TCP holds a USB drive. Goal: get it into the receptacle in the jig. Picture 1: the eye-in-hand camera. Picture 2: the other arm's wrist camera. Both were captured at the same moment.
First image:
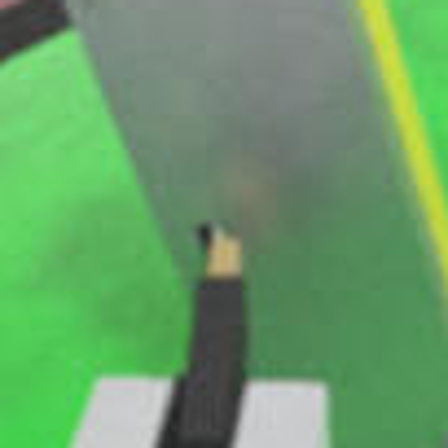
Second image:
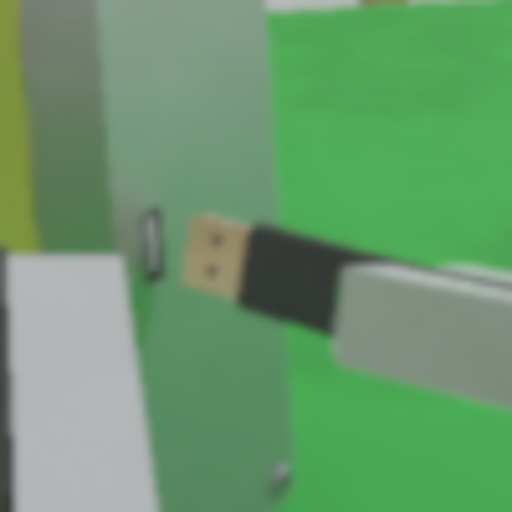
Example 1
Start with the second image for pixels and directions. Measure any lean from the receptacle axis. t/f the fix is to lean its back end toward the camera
true

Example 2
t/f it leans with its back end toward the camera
false

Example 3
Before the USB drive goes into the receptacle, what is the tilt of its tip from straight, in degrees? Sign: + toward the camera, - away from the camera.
+5°

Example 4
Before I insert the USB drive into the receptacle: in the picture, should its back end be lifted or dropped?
Lifted

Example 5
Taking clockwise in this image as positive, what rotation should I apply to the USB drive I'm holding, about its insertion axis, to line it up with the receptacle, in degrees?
-16°

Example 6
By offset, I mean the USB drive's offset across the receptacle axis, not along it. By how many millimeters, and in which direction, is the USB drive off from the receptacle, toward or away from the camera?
3 mm away from the camera

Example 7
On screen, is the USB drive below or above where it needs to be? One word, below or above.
above

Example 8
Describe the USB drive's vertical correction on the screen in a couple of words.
Move it down

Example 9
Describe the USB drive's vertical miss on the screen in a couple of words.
Too far up
